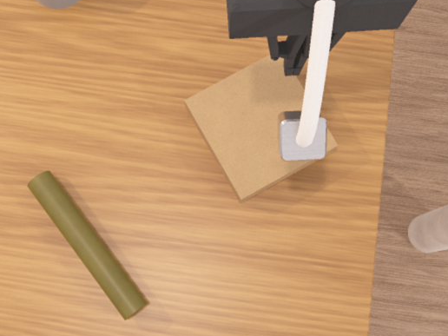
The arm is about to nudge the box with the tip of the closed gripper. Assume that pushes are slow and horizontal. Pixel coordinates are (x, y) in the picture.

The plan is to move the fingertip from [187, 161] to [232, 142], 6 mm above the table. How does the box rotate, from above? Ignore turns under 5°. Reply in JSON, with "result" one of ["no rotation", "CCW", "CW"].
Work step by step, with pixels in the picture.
In the picture, it goes mostly right.
The center of mass is at [259, 126].
The push's line passes through the center of mass.
Pushing right, through the center of mass, slides it with almost no turn.
Answer: {"result": "no rotation"}
